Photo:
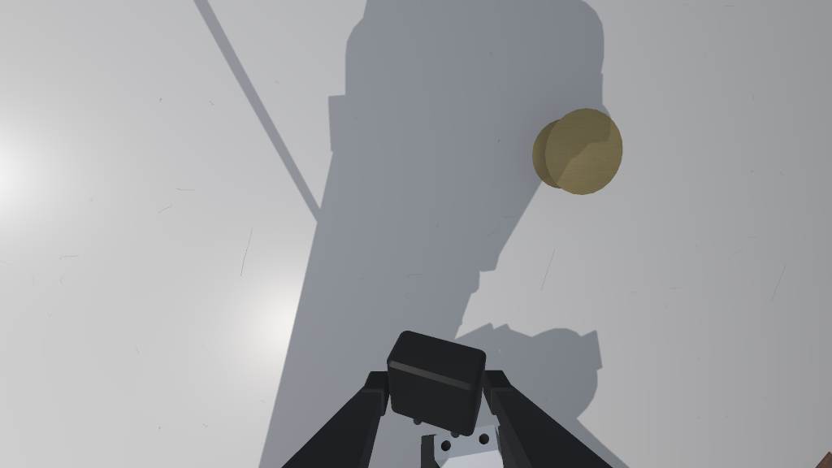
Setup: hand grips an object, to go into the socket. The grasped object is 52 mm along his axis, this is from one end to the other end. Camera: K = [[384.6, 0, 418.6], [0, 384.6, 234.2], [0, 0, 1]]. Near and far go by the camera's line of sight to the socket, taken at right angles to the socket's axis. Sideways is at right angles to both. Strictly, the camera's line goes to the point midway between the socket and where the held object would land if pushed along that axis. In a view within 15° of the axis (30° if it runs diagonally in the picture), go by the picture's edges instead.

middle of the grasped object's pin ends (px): (436, 427)
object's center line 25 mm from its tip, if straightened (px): (418, 399)
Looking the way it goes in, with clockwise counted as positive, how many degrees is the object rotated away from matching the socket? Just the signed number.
+20
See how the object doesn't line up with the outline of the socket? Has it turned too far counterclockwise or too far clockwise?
clockwise
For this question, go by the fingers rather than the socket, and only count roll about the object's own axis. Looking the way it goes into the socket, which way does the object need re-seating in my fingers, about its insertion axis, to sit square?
Counterclockwise
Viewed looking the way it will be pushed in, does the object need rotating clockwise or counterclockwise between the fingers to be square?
counterclockwise
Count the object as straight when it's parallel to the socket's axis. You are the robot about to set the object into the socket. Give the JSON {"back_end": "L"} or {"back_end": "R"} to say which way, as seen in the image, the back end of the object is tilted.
{"back_end": "R"}
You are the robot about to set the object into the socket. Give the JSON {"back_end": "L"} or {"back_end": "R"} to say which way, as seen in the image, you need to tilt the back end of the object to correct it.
{"back_end": "L"}
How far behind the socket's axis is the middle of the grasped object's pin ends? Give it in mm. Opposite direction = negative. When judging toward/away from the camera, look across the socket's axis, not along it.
8
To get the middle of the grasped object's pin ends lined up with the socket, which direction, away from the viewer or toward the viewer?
toward
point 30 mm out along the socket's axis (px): (446, 409)
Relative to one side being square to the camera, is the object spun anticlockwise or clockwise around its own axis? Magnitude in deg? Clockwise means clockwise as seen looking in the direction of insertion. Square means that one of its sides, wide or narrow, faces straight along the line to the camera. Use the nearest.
18° clockwise
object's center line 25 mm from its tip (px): (436, 395)
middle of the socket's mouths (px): (464, 442)
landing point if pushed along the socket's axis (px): (442, 438)
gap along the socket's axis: 10 mm
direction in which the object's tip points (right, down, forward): [0.02, 0.84, 0.55]
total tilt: 18°
